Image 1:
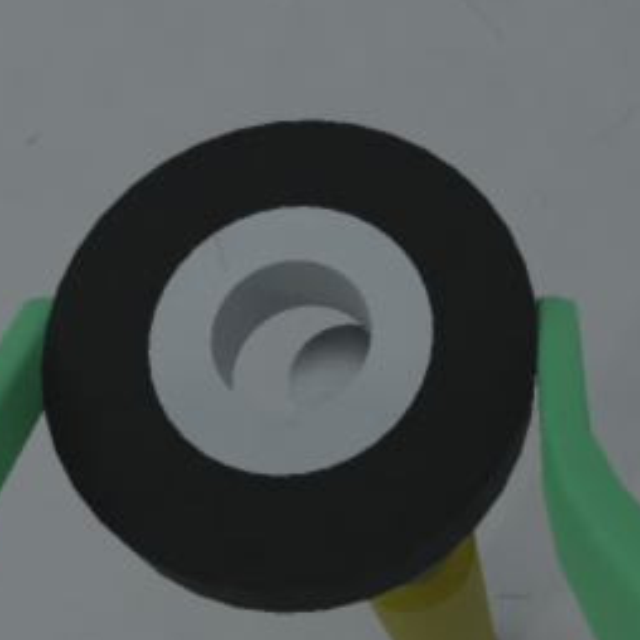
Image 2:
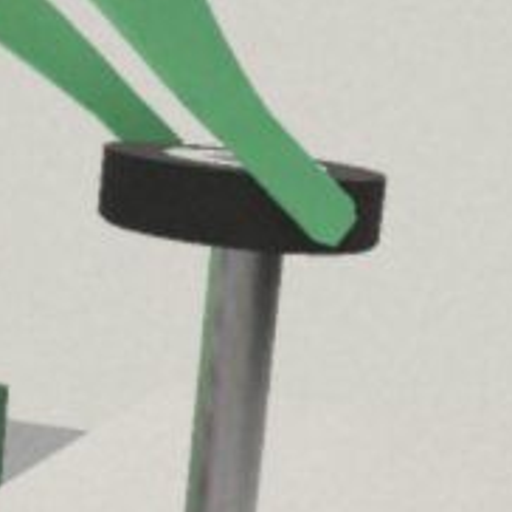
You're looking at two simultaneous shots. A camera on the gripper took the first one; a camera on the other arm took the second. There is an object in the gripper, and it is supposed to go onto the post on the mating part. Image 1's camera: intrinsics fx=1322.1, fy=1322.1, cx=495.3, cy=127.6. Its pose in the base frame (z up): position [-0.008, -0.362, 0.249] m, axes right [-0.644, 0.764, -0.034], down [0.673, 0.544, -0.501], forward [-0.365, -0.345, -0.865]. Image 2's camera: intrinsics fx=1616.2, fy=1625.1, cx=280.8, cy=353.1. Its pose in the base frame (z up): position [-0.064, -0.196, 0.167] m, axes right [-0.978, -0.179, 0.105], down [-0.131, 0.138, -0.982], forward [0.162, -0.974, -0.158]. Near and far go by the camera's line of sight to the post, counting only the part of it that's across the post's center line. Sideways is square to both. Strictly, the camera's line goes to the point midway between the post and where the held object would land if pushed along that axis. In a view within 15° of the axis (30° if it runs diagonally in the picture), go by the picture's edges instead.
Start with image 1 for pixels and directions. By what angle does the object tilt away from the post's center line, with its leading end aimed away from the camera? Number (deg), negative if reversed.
1.4
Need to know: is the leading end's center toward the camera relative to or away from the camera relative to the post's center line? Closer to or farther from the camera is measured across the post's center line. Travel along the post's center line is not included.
Away
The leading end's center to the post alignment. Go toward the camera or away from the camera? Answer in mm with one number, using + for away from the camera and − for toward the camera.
-1
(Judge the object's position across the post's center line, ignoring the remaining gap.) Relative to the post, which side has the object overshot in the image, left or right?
Left
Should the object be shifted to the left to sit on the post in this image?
No
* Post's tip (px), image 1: (346, 379)
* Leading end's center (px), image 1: (307, 375)
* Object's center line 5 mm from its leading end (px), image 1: (298, 353)
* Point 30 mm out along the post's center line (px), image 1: (281, 211)
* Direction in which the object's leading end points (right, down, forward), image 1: [0.00, 0.49, 0.87]
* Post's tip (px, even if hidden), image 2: (248, 241)
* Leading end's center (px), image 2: (238, 231)
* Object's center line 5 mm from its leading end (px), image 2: (242, 192)
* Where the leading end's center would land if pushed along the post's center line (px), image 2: (237, 237)
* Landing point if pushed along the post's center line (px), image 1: (308, 378)
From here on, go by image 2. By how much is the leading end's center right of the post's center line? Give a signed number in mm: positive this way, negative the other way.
-1
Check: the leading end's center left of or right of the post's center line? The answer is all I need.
Left
